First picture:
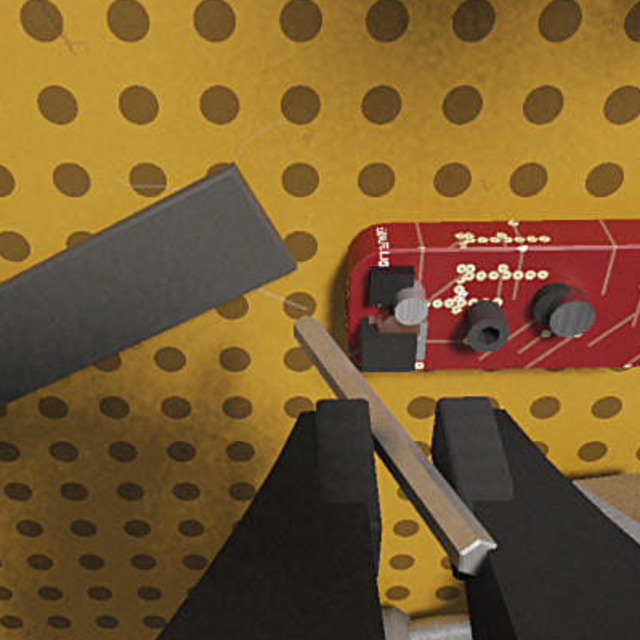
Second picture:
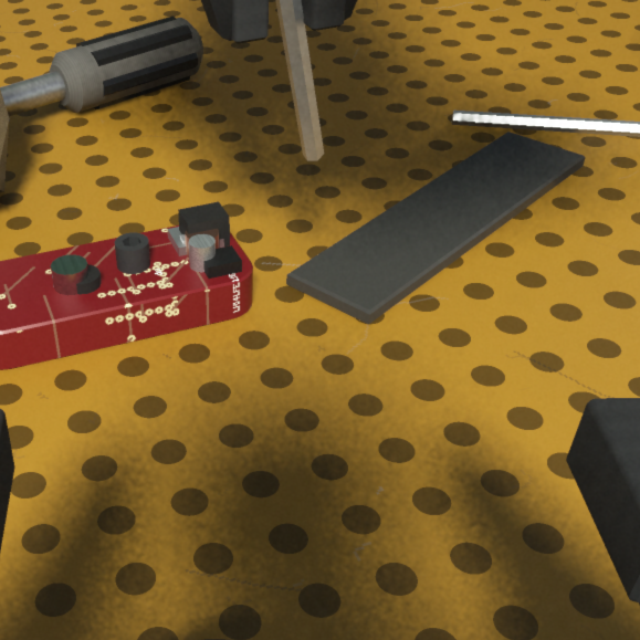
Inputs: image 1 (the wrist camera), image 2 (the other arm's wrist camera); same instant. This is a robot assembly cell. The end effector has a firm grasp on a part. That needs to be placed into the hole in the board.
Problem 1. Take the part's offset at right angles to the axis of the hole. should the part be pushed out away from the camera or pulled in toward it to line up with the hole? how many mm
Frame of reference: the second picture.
pushed out away from the camera, 7.4 mm
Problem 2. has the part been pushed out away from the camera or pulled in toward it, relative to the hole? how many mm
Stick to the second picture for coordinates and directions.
pulled in toward the camera, 7.4 mm
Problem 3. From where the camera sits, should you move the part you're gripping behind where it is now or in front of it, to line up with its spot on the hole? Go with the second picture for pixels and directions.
Behind
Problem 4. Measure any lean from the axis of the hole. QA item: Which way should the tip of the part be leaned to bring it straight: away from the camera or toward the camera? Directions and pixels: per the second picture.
The tip should be leaned 17.2° toward the camera.
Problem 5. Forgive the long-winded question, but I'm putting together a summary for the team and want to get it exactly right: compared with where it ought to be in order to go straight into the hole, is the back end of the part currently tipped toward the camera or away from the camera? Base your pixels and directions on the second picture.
Toward
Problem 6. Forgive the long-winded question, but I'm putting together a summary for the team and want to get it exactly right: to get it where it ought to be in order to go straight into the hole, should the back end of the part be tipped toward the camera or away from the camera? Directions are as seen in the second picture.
Away
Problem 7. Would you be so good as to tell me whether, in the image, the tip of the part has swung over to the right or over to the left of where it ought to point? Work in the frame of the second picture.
It has swung 11.2° over to the right.
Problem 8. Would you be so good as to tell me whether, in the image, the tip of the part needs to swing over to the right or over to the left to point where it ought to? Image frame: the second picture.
It needs to swing 11.2° over to the left.
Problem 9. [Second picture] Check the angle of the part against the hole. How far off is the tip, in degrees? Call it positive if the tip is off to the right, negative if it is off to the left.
+11.2°
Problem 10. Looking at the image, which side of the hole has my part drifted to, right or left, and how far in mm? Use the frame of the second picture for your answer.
Right, 36.5 mm
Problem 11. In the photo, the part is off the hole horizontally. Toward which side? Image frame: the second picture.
The right side
